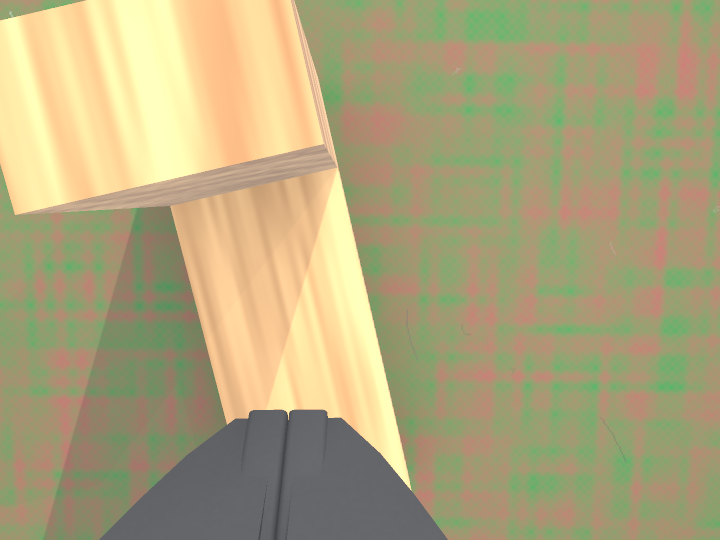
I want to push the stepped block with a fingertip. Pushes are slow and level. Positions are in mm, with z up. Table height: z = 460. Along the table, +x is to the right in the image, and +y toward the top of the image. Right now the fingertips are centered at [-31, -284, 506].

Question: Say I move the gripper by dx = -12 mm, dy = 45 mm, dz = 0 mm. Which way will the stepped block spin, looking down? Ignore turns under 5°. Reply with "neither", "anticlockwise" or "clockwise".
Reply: neither

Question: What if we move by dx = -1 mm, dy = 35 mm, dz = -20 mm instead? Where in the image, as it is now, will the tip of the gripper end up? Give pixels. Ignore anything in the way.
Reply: [293, 211]

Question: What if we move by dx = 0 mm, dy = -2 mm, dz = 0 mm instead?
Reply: [291, 455]
